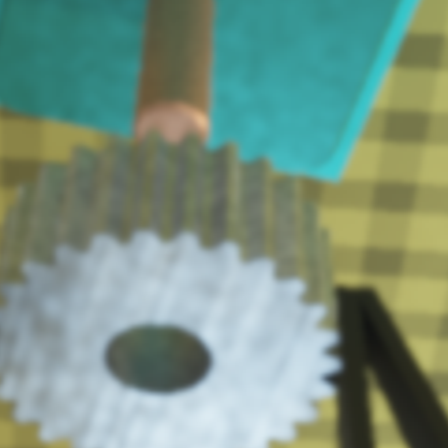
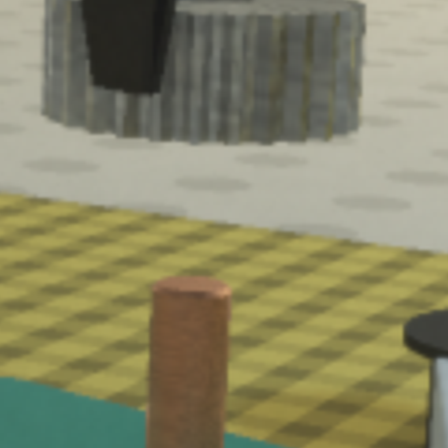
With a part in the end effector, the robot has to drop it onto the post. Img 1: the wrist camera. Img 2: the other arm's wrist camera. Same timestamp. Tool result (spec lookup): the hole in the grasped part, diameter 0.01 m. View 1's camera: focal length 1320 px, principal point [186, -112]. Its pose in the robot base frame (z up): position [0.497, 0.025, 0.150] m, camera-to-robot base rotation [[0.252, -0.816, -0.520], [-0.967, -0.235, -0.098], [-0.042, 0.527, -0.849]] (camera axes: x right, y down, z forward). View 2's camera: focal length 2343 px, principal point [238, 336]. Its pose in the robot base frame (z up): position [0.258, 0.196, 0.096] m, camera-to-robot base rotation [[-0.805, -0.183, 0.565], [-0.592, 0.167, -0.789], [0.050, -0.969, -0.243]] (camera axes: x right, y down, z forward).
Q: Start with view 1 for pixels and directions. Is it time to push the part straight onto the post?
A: Yes. It's lined up and straight, so slide it straight on.
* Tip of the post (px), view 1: [170, 134]
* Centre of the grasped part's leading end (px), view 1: [166, 254]
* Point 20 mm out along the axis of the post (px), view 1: [159, 278]
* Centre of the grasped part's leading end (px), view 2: [200, 119]
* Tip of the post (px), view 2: [192, 283]
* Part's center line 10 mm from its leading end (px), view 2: [204, 20]
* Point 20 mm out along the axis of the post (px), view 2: [200, 91]
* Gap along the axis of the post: 17 mm
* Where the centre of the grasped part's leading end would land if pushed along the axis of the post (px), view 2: [193, 282]
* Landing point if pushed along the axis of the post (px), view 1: [174, 134]
